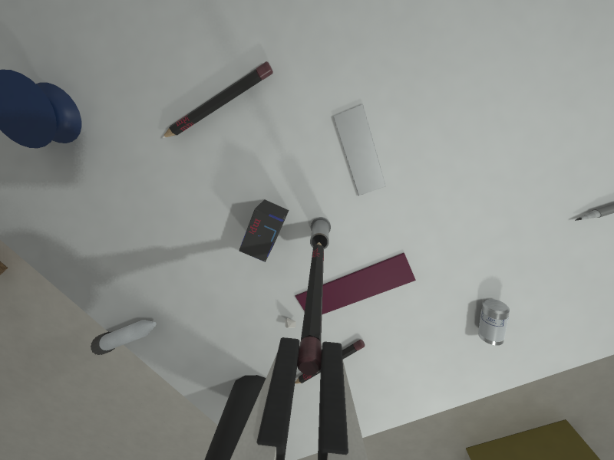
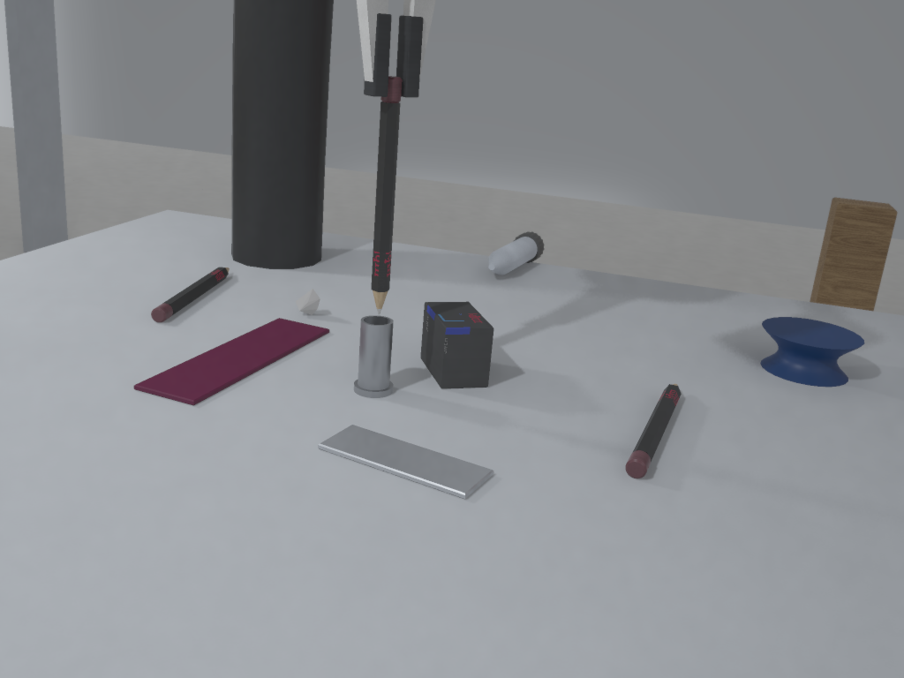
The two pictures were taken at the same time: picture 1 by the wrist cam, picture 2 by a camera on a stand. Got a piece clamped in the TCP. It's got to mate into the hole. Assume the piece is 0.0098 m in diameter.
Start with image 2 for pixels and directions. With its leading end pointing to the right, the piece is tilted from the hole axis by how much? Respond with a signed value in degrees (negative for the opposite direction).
0
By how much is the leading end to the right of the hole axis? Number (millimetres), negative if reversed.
0.7
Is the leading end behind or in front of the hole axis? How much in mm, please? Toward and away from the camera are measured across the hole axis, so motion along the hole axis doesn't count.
In front, 0.7 mm
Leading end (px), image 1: [319, 242]
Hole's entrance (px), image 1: [319, 241]
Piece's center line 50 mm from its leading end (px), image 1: [316, 272]
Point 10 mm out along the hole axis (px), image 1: [319, 246]
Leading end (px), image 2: [378, 314]
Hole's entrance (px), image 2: [377, 320]
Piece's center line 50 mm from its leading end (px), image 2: [384, 220]
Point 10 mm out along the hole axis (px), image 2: [378, 302]
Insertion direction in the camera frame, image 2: [-0.08, 0.94, 0.32]
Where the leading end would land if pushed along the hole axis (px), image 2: [378, 321]
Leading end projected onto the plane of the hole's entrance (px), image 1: [319, 240]
